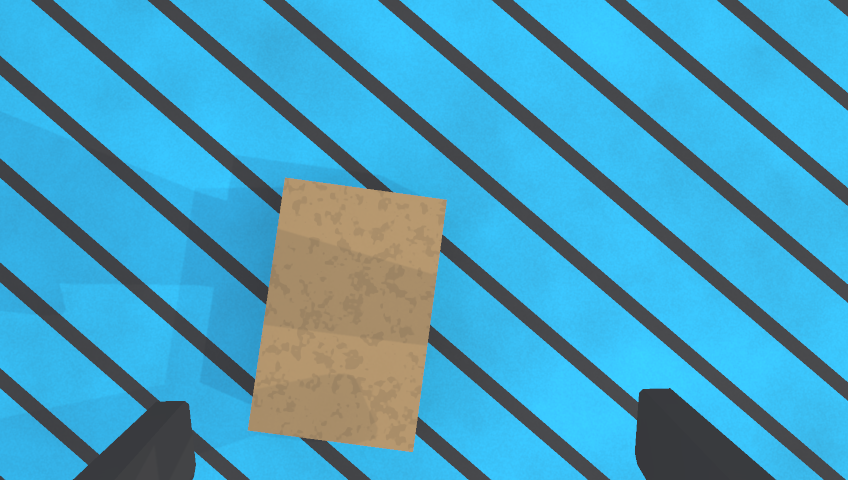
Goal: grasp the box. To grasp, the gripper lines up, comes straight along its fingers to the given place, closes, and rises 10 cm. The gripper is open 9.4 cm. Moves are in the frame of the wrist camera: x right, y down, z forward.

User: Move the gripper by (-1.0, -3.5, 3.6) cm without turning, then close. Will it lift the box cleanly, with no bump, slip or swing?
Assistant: No.

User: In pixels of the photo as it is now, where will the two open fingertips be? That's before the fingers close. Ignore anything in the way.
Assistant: (210, 262) and (553, 255)

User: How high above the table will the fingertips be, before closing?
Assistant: 2.8 cm

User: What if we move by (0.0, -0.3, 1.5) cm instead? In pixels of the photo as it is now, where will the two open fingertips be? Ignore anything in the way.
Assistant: (218, 399) and (613, 389)

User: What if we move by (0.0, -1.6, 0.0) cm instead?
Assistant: (192, 358) and (636, 347)

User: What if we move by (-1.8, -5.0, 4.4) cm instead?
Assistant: (189, 209) and (517, 203)

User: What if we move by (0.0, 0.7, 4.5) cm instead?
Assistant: (255, 406) and (579, 397)

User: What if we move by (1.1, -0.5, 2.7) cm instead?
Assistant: (276, 379) and (638, 369)
